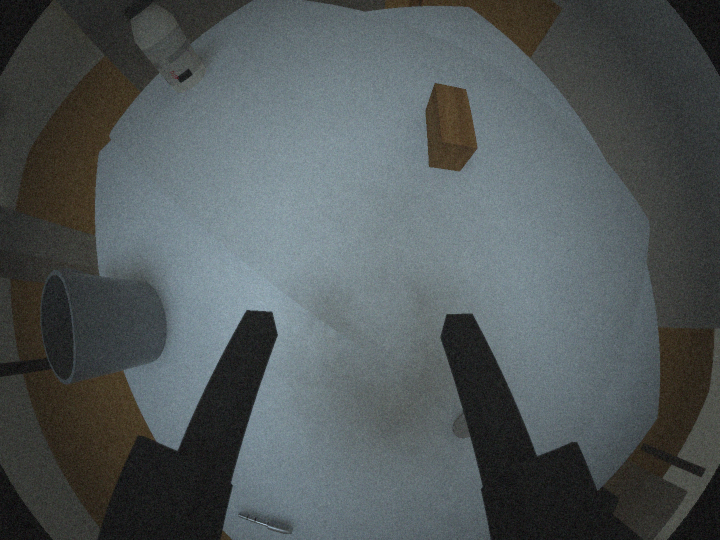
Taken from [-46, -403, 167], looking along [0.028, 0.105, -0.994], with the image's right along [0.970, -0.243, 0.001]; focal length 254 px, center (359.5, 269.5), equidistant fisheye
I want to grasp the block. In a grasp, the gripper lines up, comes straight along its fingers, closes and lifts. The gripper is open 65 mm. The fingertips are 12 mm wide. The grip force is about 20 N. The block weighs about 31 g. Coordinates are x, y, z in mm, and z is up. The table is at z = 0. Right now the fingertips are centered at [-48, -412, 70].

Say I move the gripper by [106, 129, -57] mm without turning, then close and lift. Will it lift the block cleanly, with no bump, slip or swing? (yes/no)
yes

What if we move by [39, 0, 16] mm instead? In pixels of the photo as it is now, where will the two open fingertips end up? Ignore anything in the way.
[375, 297] and [541, 295]

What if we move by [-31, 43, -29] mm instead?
[228, 250] and [343, 250]
